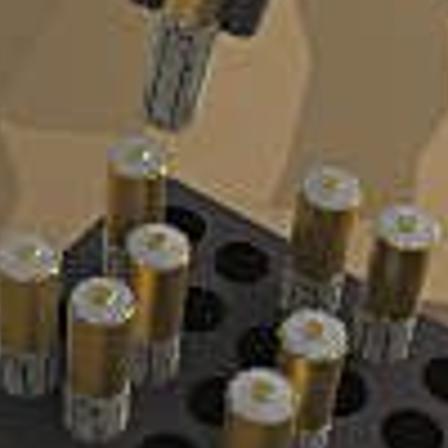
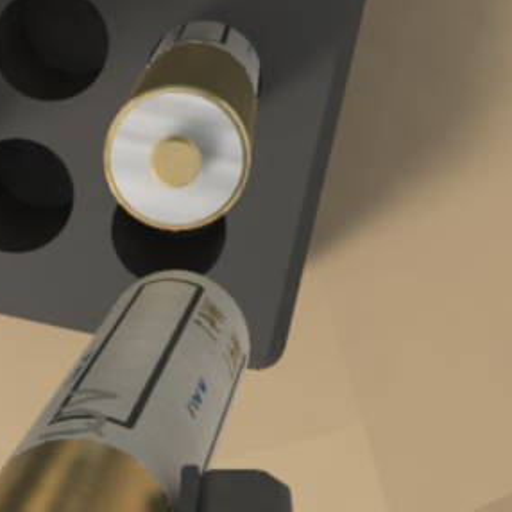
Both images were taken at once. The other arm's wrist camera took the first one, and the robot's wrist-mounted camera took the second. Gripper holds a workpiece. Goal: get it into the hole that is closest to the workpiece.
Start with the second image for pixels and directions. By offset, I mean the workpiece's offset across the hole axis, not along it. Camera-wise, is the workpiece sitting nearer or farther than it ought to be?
nearer
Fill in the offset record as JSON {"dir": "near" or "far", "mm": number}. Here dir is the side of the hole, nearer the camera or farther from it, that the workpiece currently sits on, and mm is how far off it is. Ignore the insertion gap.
{"dir": "near", "mm": 1.9}
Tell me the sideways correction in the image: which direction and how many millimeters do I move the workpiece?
Left, 3.0 mm
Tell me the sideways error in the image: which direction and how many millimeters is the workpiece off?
Right, 3.0 mm
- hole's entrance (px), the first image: [176, 226]
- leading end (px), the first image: [167, 113]
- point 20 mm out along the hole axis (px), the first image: [184, 150]
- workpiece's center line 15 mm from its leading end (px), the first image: [182, 52]
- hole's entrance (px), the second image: [168, 229]
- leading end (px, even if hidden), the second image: [178, 340]
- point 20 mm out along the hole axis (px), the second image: [145, 310]
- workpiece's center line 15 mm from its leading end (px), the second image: [127, 440]
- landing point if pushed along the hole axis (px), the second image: [204, 218]
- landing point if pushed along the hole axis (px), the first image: [158, 224]
